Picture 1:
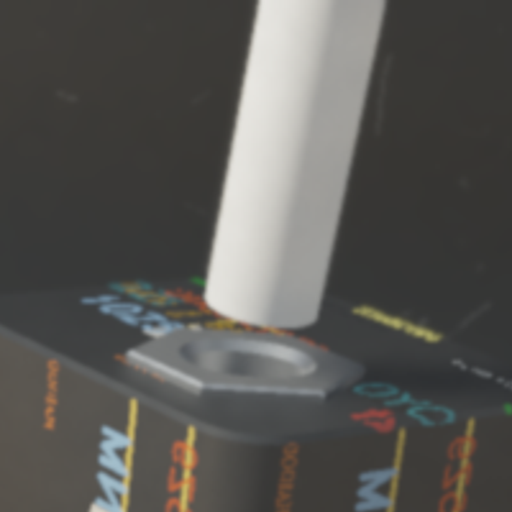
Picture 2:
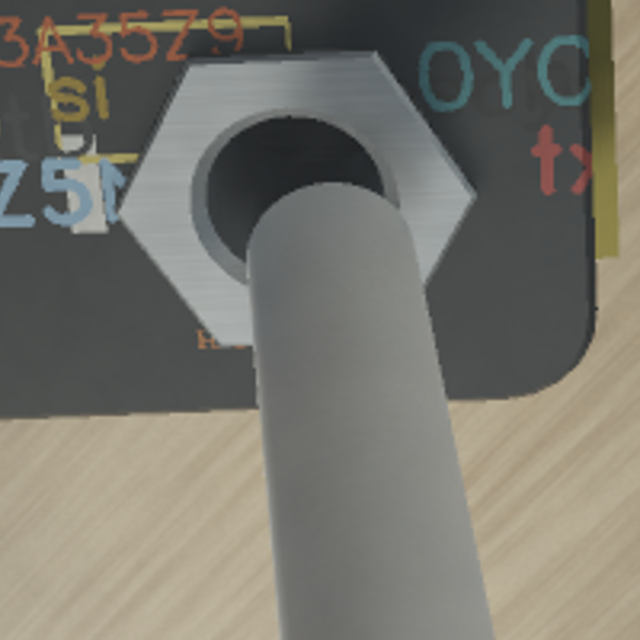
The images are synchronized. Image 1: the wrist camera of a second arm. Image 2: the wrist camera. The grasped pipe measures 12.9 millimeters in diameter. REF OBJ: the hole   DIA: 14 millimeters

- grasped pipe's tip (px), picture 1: (261, 306)
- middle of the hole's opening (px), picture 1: (247, 357)
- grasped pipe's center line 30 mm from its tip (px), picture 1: (315, 40)
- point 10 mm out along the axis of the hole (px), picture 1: (257, 273)
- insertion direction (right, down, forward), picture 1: [-0.09, 0.89, 0.44]
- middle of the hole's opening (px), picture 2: (294, 205)
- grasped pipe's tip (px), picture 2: (331, 260)
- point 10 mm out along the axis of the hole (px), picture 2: (285, 262)
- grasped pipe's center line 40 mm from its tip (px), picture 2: (371, 532)
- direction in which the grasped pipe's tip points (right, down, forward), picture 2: [-0.12, -0.51, 0.85]
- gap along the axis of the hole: 7.0 mm
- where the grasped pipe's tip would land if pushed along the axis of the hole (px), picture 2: (336, 220)
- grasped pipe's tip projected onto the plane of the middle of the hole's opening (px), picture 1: (254, 366)
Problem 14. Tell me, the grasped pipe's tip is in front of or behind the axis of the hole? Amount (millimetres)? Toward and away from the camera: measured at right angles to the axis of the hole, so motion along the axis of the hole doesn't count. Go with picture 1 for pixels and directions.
in front, 3.3 mm
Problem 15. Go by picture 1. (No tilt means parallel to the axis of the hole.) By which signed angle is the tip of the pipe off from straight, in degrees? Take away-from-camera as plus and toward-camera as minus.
+5°
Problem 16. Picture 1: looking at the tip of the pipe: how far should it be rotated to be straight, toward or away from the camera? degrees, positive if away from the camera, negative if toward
-5°
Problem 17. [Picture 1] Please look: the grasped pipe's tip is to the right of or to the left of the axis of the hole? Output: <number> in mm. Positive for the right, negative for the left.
0.9
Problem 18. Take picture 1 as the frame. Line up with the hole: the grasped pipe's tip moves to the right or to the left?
left
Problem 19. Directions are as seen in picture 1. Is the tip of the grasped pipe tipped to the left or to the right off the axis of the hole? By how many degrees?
left, 4 deg
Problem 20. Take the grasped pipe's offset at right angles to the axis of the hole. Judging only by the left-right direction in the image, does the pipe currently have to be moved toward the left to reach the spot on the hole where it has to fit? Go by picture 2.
Yes
